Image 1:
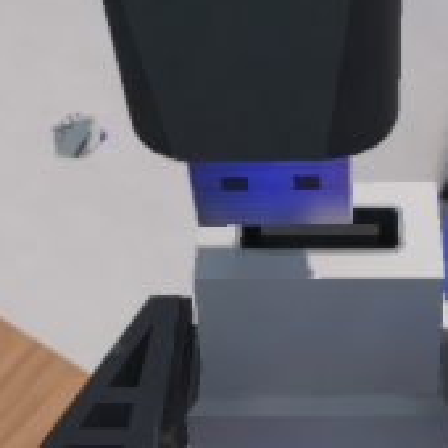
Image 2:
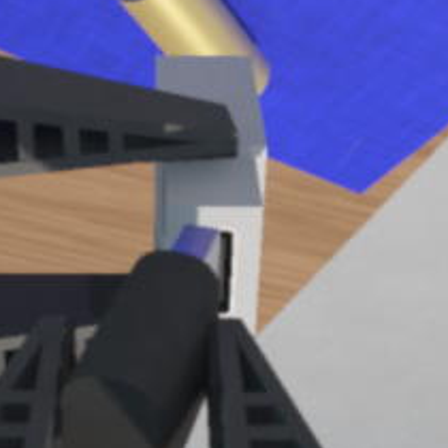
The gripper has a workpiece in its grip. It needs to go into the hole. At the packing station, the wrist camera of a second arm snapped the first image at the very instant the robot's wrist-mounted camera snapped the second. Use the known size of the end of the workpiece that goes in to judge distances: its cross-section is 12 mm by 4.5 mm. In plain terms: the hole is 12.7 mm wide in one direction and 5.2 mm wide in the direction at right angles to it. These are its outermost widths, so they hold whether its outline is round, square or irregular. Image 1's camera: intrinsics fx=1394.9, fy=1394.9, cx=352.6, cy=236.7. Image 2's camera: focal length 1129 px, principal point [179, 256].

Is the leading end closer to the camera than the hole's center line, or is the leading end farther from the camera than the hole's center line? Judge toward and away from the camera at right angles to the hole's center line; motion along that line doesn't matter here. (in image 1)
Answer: Closer
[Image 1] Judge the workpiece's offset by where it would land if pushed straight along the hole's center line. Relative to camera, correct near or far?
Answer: Far
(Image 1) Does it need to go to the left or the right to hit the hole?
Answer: right
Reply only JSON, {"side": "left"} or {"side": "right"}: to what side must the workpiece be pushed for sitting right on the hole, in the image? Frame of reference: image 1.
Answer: {"side": "right"}
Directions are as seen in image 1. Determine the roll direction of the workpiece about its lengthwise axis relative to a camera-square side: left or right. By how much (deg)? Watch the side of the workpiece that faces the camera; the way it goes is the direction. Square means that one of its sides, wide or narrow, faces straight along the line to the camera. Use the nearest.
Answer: 6° left
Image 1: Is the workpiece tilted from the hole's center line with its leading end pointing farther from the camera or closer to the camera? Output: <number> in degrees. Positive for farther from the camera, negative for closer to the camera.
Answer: +16
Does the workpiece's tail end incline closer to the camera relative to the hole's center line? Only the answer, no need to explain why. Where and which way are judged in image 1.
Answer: Yes
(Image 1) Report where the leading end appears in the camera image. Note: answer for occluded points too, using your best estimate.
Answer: [275, 202]
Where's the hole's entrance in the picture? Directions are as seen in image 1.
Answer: [319, 228]
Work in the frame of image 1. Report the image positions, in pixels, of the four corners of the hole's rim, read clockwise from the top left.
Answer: [242, 208], [397, 208], [399, 249], [239, 250]
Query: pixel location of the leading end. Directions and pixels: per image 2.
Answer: [201, 267]
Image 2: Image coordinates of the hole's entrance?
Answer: [212, 273]
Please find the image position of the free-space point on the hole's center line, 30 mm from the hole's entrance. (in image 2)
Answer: [222, 426]
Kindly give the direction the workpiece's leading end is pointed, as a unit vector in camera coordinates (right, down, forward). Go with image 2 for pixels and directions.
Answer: [0.26, -0.49, 0.83]
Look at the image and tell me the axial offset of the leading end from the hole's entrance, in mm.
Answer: 4.0
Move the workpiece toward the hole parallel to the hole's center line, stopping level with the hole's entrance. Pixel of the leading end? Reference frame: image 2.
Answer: [200, 250]
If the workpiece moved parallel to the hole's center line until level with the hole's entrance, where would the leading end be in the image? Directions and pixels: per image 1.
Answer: [277, 241]
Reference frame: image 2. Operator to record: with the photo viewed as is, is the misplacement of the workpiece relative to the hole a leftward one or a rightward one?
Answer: Leftward
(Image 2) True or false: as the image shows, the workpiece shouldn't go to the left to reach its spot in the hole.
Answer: True
